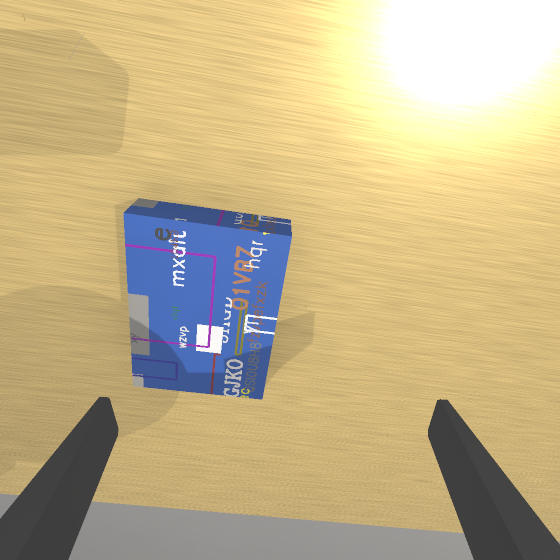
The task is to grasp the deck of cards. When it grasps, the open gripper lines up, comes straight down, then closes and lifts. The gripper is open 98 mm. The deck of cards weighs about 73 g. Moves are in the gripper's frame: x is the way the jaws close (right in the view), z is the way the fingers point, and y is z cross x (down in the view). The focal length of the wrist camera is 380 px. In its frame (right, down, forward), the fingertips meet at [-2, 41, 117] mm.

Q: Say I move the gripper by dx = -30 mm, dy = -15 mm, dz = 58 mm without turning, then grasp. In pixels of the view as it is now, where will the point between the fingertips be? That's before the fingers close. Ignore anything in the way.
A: [203, 278]

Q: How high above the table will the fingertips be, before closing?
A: 9 mm

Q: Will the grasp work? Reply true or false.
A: true
